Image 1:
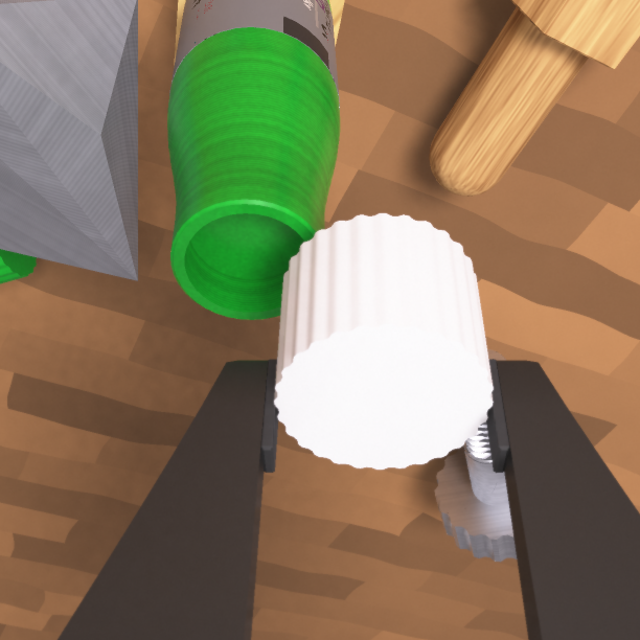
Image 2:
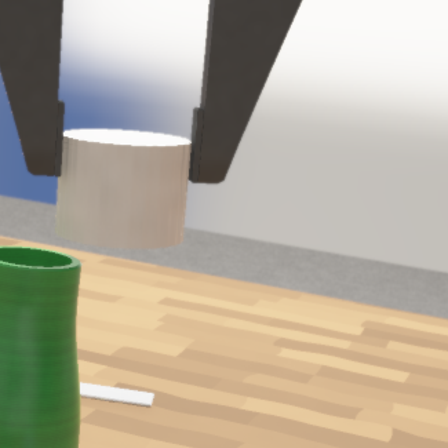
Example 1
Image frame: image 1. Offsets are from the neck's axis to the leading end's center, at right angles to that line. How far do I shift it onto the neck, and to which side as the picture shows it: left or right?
20.4 mm to the left
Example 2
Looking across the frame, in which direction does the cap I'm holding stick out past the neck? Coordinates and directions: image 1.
To the right.
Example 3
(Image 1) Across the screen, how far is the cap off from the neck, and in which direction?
20.4 mm to the right
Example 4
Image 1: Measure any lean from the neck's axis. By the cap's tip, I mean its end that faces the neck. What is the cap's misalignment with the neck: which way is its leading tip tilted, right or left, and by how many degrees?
Right, 2.8 degrees
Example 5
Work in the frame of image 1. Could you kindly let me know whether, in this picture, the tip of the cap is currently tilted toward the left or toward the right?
The tip is tilted toward the right.
